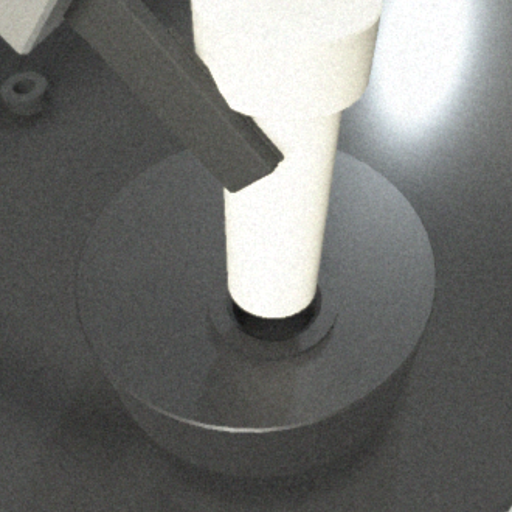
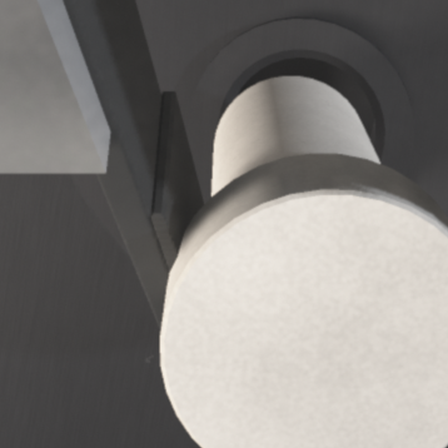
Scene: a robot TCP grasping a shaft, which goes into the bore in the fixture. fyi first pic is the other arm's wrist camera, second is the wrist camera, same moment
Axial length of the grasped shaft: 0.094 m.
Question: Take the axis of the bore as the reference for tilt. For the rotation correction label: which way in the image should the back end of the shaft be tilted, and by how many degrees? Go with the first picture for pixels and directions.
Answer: Left, 4°
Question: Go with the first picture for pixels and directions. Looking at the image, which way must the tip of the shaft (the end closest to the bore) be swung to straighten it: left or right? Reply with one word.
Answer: right
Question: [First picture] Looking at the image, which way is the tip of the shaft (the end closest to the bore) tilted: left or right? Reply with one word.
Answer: left
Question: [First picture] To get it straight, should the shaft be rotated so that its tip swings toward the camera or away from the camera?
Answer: Away from the camera
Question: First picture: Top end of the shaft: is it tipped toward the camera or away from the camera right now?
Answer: away
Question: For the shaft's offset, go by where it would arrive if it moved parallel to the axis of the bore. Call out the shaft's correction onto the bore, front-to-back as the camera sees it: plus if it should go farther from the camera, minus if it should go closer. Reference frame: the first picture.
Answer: +1.7 mm
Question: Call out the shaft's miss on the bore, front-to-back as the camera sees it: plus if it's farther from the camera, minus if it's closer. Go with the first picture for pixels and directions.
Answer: -1.7 mm
